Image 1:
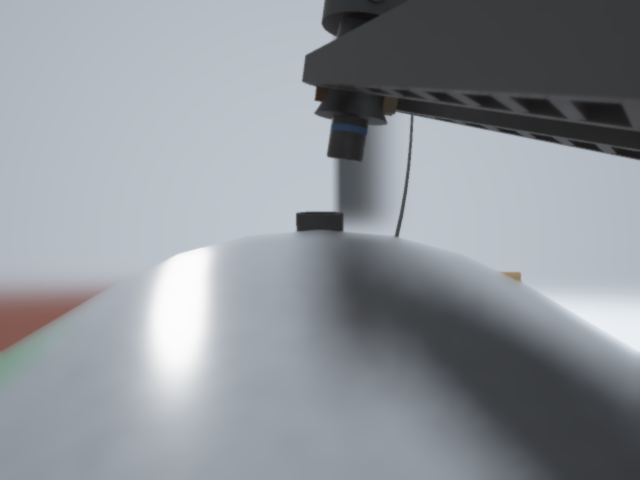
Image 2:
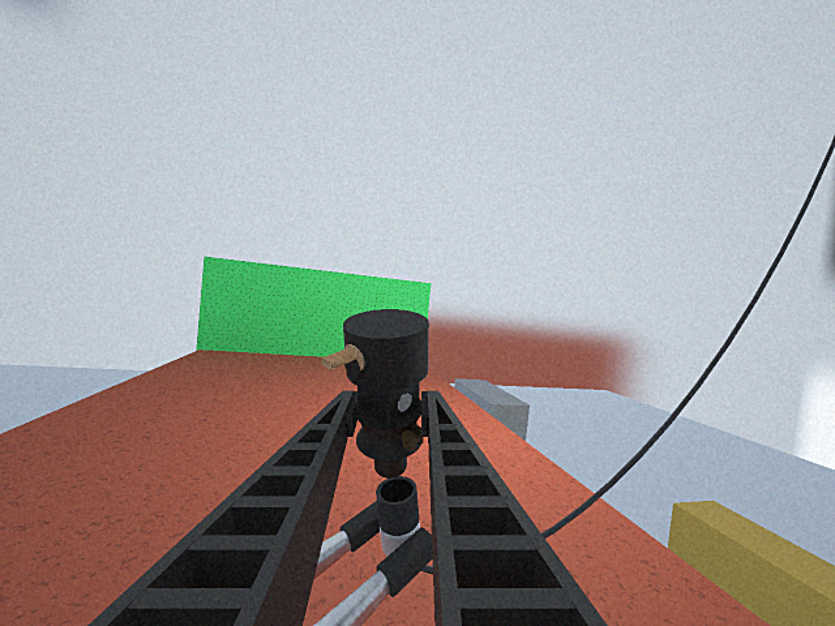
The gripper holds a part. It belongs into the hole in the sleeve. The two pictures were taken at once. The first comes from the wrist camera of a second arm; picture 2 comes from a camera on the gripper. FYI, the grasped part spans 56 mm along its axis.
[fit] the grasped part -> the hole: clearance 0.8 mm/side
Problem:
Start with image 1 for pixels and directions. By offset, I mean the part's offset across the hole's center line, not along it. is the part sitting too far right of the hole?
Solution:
yes
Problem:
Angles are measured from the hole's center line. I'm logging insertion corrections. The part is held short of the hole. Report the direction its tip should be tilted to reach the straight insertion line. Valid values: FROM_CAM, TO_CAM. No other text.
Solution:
TO_CAM
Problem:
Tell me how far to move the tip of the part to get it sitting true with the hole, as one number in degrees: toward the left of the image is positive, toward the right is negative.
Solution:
-9°
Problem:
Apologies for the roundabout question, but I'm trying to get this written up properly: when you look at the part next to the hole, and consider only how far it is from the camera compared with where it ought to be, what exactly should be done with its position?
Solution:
Move it farther from the camera
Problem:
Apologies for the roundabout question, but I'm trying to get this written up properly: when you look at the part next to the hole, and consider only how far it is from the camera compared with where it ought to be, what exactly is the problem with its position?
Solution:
It's too close to the camera
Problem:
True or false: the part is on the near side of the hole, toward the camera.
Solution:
True
